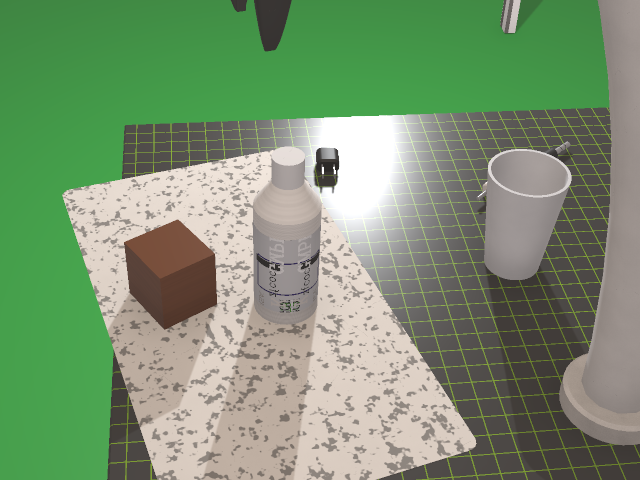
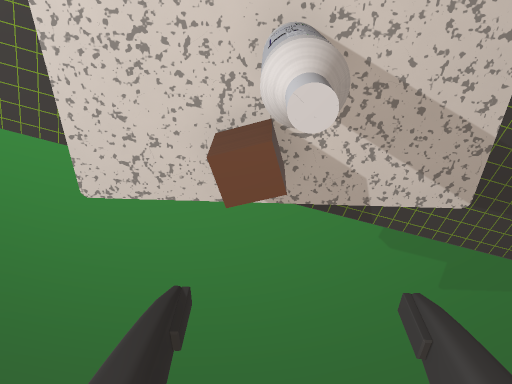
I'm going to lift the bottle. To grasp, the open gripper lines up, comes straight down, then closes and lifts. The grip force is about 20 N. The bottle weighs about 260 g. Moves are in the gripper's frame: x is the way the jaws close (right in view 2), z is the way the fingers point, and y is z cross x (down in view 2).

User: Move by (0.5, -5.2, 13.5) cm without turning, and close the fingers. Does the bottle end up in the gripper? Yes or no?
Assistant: No

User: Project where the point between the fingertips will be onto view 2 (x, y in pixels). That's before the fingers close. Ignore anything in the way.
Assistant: (294, 46)

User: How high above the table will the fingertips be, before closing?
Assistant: 14.2 cm

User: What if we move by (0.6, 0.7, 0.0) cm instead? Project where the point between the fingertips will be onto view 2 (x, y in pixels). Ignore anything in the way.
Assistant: (312, 314)

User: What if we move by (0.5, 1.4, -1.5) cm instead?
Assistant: (313, 375)
